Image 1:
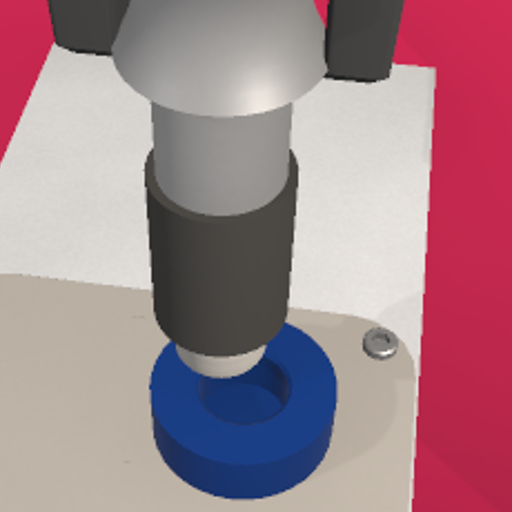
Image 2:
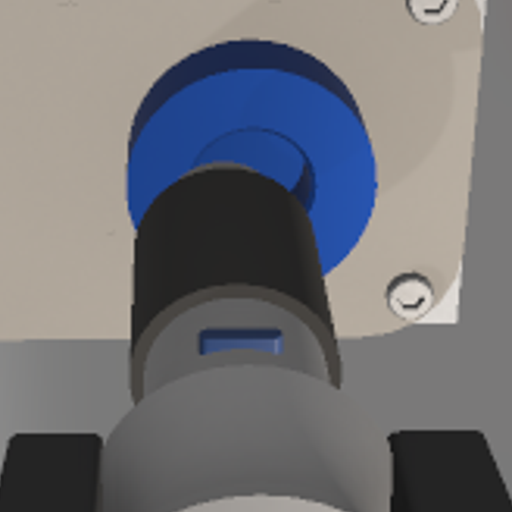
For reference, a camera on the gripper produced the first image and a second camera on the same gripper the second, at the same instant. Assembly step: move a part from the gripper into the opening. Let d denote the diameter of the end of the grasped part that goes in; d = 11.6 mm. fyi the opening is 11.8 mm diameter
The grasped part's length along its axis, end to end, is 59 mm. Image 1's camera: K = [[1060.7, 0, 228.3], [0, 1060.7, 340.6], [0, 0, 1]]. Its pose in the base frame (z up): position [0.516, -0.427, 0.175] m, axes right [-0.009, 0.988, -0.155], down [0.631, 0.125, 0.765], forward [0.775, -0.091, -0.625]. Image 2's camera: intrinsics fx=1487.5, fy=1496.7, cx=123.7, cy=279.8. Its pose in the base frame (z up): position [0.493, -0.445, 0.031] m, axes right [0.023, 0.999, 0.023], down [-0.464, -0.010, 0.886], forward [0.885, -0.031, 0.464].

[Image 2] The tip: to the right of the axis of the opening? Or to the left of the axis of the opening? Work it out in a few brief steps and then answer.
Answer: Tip at (221, 215), opening at (251, 188)
Gap along the axis ≈ 7.4 mm
Pushed straight in, it lands at (219, 183)
Its miss has a component of 31.4 px to the left
Scale that way ≈ 10.13 px/mm
Offset = 31.4 / 10.13 = 3.1 mm
=> left

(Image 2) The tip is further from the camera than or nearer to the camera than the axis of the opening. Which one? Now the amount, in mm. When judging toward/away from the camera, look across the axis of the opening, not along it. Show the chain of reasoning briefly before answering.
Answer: Image 2: tip at (221, 215), opening at (251, 188)
Image 1: tip at (220, 343), opening at (243, 384)
Let g be the gap along the axis, d the offset away from image 2's camera, and s the offset to the right in image 2
s ≈ -3.1 mm
In image 2 it looks 2.2 mm out along the axis: 0.41 g + 0.91 d + 0.02 s = 2.2
In image 1 it looks 5.2 mm out along the axis: 0.6 g - 0.8 d - 0.01 s = 5.2
Solving: g = 7.5 mm, d = -0.9 mm
=> nearer, 0.9 mm

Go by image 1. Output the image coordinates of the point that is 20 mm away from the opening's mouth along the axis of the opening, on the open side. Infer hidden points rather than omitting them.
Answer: (247, 282)

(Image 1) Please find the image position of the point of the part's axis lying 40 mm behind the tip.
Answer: (221, 86)

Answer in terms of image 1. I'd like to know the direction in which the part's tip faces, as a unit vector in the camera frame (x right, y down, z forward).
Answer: [-0.01, 0.63, 0.78]

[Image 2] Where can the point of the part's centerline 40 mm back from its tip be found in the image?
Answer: (241, 458)

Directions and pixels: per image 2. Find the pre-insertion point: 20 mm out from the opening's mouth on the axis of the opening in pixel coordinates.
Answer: (263, 282)

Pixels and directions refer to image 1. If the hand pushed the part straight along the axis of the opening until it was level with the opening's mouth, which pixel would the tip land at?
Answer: (220, 378)

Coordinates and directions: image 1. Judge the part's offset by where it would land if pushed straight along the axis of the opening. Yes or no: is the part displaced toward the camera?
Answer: No
